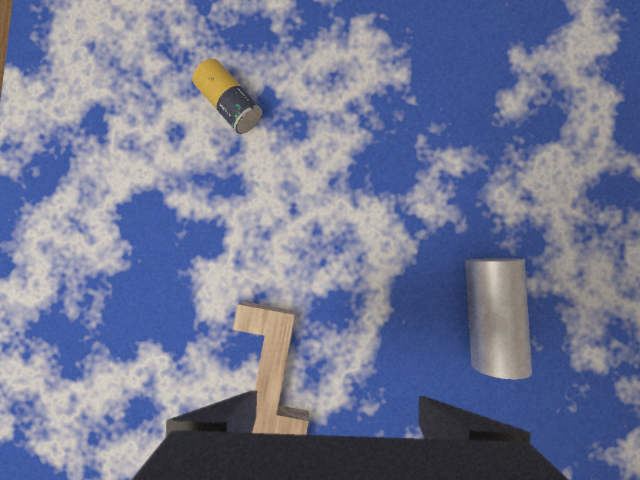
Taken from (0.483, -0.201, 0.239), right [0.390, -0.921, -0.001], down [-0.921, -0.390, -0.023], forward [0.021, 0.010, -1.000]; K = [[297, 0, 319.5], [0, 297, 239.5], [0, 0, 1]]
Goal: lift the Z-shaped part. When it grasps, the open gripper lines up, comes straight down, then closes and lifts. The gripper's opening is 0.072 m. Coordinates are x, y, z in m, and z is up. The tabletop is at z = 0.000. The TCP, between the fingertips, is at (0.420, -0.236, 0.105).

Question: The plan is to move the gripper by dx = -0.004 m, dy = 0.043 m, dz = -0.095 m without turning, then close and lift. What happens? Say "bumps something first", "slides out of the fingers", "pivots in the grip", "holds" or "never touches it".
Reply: holds

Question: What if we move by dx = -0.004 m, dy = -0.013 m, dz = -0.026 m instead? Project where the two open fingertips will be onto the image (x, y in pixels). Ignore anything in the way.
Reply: (286, 394) and (421, 399)

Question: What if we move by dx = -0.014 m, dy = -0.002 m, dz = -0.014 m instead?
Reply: (255, 416) and (402, 421)
